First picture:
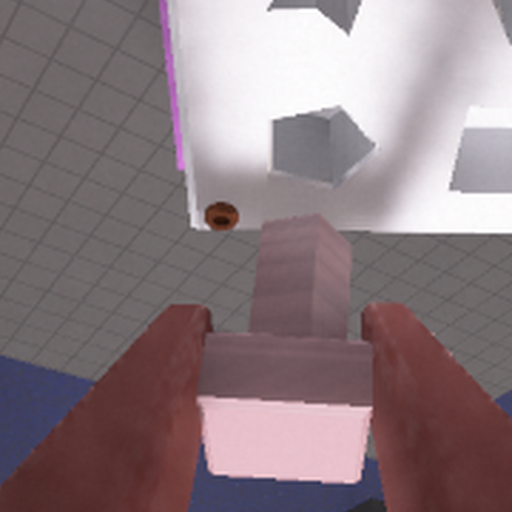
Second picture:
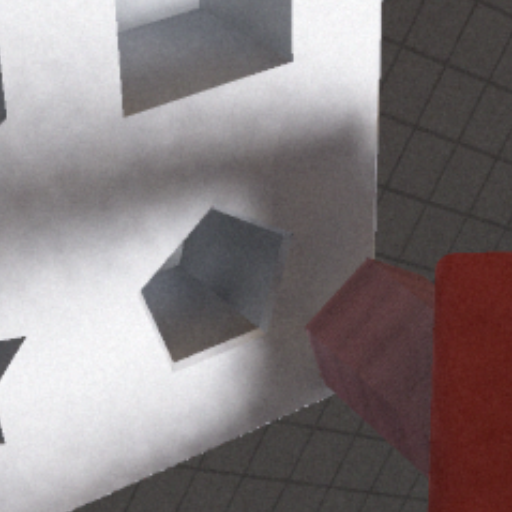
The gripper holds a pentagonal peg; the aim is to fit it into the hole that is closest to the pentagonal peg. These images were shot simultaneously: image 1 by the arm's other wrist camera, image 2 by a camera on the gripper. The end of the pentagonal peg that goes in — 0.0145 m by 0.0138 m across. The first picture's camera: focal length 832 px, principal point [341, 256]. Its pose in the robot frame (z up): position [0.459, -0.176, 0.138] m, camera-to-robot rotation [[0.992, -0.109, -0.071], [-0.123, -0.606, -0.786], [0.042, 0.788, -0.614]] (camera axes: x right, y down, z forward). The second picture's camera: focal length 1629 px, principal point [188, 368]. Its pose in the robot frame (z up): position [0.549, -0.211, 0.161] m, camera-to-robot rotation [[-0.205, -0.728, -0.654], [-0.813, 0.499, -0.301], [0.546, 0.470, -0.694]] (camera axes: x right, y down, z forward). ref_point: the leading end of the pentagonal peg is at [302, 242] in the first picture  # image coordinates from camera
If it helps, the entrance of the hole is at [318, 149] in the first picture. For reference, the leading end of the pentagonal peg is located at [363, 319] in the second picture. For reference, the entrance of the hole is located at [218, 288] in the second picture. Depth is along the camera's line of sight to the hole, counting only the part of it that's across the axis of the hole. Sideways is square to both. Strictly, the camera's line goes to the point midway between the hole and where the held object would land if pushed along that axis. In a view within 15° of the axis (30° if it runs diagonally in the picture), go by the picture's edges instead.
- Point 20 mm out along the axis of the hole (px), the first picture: [322, 250]
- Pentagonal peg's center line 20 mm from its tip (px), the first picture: [292, 352]
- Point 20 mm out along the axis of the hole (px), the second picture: [340, 384]
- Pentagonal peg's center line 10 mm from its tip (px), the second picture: [428, 374]
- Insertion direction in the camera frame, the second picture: [-0.55, -0.47, 0.69]
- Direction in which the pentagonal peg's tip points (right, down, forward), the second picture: [-0.54, -0.54, 0.64]
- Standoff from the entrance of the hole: 10 mm
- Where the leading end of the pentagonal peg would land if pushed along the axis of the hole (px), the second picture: [300, 274]
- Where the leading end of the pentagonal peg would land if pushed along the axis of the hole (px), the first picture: [302, 193]
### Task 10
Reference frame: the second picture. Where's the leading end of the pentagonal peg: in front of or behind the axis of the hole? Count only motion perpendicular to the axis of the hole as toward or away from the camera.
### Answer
Behind
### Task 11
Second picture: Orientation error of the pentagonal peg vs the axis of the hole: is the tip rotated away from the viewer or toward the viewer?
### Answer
Toward
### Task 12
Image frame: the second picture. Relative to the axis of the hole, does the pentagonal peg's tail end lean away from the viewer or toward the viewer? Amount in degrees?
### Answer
3 degrees away
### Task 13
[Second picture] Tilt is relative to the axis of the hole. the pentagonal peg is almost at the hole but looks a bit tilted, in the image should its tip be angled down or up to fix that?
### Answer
its tip should be angled down.
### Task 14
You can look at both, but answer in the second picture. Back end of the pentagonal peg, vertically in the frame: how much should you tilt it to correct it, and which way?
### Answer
4°, up
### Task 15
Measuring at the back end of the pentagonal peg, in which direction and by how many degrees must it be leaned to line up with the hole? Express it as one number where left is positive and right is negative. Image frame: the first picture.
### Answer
-5°
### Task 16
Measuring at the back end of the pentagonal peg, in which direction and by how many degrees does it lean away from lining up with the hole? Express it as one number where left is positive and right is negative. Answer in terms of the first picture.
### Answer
+5°
